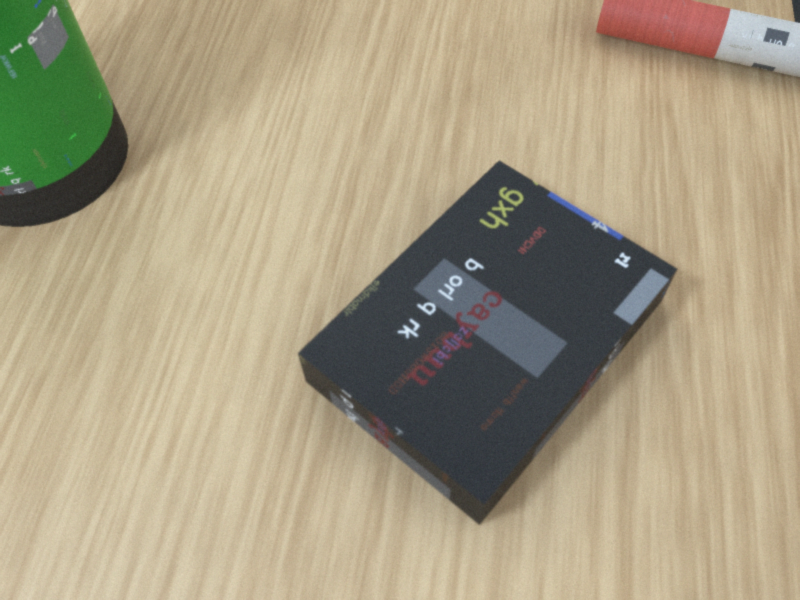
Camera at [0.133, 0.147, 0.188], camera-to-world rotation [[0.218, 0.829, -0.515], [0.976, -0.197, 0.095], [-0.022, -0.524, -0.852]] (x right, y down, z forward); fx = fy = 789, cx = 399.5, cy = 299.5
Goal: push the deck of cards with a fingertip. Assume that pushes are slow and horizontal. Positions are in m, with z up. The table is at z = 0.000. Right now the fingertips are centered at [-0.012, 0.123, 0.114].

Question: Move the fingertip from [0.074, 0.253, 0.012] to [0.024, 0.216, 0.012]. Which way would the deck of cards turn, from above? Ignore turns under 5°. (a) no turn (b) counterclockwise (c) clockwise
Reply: b
